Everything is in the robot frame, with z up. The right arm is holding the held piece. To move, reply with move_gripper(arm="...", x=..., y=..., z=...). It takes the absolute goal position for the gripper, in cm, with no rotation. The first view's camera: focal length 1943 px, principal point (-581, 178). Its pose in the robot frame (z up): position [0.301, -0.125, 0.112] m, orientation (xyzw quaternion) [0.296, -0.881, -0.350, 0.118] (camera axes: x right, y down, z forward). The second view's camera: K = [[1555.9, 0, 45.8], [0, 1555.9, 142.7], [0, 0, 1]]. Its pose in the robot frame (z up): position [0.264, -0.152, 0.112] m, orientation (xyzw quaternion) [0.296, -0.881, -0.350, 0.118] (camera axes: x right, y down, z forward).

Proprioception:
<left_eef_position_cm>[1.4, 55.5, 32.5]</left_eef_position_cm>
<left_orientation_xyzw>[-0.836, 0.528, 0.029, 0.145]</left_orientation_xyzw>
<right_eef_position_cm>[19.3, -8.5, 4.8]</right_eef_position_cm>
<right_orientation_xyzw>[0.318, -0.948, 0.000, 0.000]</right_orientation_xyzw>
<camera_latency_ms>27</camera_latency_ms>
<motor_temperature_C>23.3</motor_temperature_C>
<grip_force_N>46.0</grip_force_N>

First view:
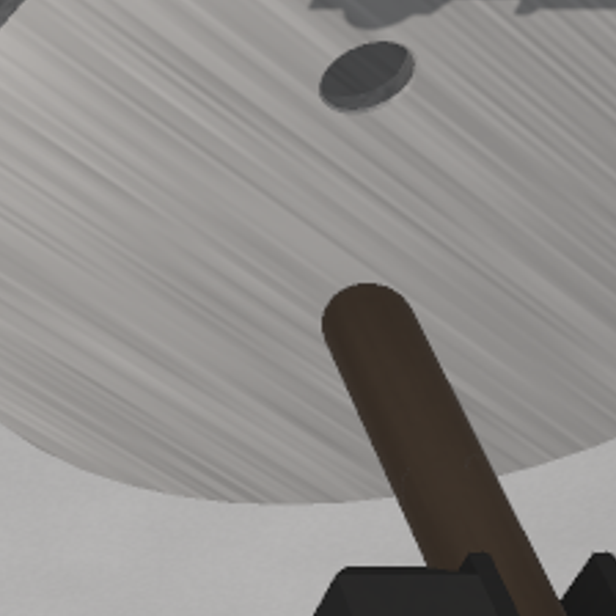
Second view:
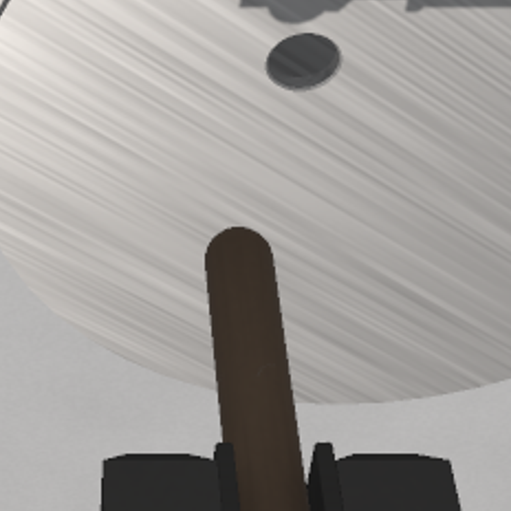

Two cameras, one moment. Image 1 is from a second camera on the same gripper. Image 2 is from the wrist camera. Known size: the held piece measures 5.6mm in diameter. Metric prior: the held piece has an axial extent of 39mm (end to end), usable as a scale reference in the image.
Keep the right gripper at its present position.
move_gripper(arm="right", x=19.3, y=-8.5, z=4.8)
